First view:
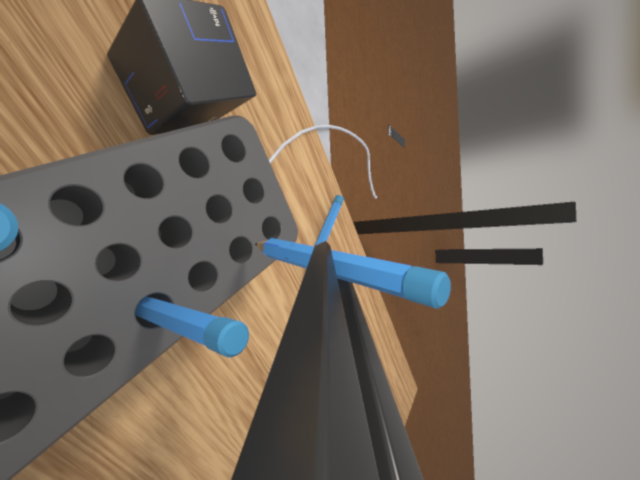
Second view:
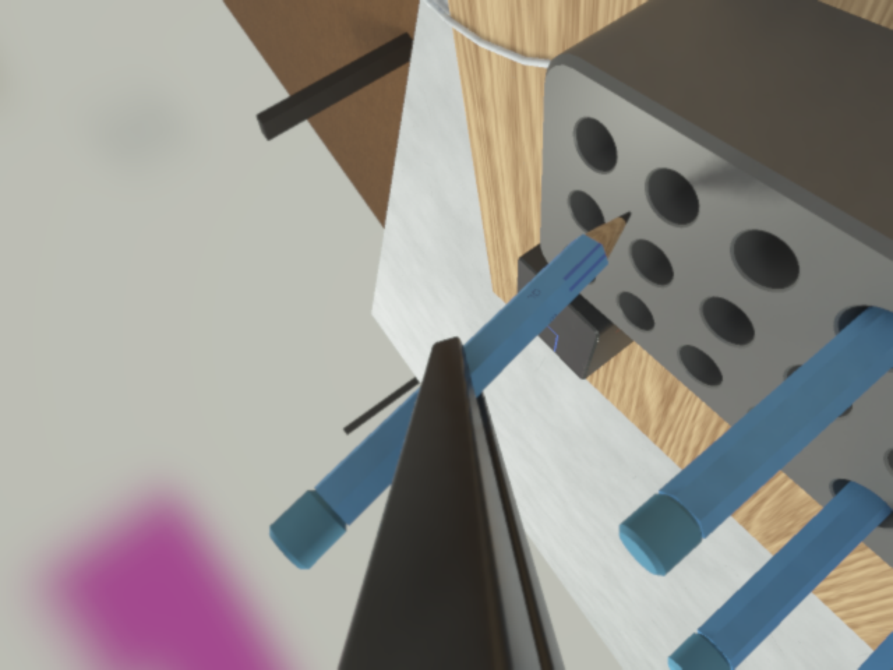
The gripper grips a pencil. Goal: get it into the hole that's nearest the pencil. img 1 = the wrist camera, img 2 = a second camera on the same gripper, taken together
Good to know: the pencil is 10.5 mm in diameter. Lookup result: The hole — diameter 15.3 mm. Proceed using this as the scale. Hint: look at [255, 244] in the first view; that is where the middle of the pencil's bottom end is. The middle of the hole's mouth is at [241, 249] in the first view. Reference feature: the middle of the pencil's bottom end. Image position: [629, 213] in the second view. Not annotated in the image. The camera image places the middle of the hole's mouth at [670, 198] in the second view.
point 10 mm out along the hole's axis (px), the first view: [252, 249]
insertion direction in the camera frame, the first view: [-0.76, 0.03, 0.65]
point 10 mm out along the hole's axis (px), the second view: [641, 219]
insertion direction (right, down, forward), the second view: [0.80, -0.56, 0.20]
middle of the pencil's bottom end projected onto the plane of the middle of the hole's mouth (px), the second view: [657, 193]
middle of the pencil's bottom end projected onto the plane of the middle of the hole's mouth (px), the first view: [245, 244]
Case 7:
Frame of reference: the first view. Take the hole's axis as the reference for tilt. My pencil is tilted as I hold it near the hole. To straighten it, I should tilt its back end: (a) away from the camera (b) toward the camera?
a
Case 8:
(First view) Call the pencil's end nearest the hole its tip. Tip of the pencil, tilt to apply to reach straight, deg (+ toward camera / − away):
7°
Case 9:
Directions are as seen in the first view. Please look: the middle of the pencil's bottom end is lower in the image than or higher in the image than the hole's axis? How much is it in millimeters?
higher, 3.0 mm
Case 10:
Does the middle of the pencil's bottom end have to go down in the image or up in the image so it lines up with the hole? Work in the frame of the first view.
down
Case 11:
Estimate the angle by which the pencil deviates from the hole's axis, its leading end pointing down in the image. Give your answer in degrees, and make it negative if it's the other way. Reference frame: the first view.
-8
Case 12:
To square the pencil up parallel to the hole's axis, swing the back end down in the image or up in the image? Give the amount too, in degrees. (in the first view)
up, 8°
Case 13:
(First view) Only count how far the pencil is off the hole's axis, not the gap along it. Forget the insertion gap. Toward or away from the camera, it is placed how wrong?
Too far away from the camera
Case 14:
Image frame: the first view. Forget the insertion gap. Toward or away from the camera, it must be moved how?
Toward the camera
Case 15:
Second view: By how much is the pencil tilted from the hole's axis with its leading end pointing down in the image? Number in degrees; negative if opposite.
-7
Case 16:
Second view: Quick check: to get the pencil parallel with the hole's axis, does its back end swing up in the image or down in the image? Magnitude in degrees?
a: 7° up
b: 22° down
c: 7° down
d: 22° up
a
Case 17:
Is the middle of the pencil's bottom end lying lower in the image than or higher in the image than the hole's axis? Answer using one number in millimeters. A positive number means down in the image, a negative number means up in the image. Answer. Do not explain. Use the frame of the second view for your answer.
-2.9
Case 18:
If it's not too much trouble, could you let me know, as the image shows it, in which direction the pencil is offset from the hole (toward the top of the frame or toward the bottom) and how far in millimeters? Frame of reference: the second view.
Toward the top of the frame, 2.9 mm
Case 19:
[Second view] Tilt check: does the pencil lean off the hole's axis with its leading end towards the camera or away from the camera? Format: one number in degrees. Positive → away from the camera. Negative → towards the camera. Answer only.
8
